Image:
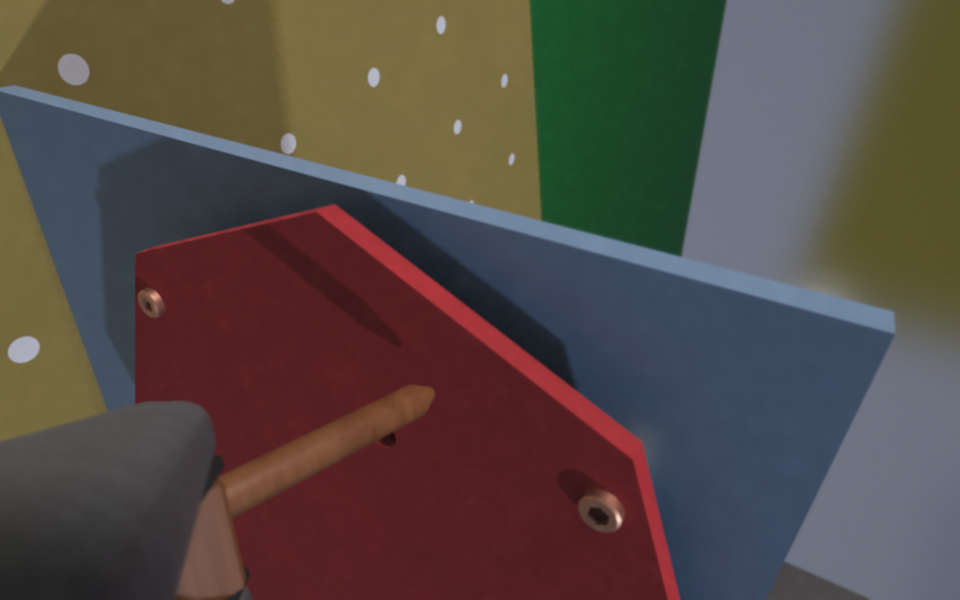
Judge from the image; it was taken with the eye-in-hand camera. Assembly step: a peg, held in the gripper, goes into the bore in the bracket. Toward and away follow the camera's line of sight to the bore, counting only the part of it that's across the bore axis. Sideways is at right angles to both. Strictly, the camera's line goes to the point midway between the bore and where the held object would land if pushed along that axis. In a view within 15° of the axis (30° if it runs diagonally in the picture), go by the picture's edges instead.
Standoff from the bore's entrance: 3 mm
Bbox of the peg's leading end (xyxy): [426, 386, 435, 398]
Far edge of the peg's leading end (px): x=428, y=395
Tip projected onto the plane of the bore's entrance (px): x=444, y=380
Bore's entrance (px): x=381, y=433

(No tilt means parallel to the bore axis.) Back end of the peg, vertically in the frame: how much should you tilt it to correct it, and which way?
13°, down

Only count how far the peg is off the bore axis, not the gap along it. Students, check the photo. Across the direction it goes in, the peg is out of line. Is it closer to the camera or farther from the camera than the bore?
Closer

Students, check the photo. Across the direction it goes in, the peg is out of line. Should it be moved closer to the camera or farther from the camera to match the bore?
Farther

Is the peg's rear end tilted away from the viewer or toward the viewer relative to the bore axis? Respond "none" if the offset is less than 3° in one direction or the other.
Away

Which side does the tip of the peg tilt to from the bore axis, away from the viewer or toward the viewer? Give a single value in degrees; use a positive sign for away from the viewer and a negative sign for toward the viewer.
-5
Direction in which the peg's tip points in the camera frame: [0.70, -0.29, 0.66]
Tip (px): x=430, y=392
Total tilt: 14°
